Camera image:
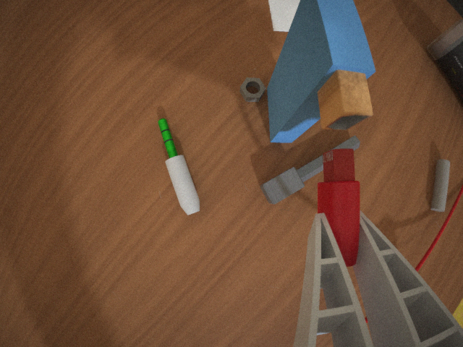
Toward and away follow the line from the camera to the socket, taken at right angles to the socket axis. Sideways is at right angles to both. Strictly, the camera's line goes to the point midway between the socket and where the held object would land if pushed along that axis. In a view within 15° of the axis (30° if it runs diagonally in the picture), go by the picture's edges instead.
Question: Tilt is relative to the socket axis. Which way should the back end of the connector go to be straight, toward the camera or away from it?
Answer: Toward the camera, by 2.1°.
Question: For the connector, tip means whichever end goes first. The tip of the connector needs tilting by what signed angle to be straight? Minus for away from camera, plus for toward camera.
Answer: -2.1°
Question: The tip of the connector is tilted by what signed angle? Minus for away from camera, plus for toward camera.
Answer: +2.1°
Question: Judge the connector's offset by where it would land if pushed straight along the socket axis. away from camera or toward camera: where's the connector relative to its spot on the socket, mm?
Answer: away from camera, 17.5 mm
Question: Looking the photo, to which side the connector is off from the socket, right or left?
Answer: Left
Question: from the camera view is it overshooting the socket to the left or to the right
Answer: to the left
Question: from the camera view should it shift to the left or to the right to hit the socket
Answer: to the right
